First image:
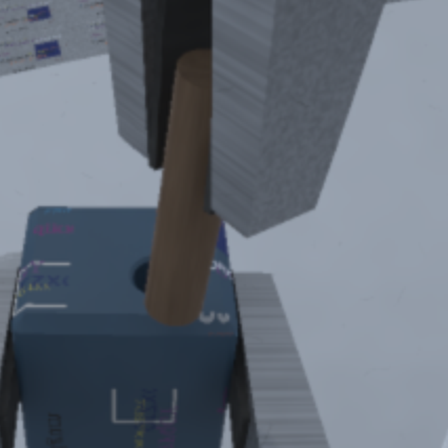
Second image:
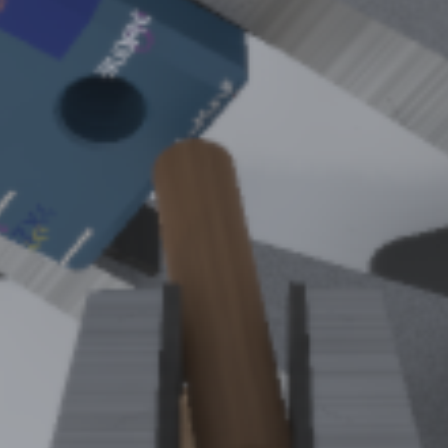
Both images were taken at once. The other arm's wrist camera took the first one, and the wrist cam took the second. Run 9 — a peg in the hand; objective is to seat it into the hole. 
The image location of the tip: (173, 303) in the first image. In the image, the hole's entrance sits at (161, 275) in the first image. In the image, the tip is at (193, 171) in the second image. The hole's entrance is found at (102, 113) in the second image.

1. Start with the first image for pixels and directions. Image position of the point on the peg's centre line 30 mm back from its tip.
(202, 141)
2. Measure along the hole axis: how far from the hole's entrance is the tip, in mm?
4 mm
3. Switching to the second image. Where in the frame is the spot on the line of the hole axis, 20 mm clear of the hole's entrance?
(91, 245)
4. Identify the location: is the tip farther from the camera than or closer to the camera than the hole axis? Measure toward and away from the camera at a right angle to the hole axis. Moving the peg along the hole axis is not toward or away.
farther
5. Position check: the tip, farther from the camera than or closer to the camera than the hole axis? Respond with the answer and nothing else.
farther
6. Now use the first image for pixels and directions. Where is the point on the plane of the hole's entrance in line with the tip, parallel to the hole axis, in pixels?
(172, 321)
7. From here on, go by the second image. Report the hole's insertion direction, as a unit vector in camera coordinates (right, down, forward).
[0.01, -0.67, 0.74]
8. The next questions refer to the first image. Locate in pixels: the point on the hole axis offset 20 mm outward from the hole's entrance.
(166, 168)
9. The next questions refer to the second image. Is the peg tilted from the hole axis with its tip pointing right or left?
left
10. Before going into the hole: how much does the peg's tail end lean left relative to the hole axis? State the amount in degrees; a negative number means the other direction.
-7.6
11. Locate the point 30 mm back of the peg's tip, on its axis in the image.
(233, 386)
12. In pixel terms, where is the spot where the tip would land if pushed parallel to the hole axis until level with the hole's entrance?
(194, 148)
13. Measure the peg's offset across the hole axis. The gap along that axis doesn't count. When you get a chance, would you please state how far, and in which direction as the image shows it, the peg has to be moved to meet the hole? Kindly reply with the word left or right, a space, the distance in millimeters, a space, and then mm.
left 10 mm
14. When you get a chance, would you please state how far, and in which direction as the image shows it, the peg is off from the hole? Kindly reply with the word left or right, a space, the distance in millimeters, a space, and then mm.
right 10 mm
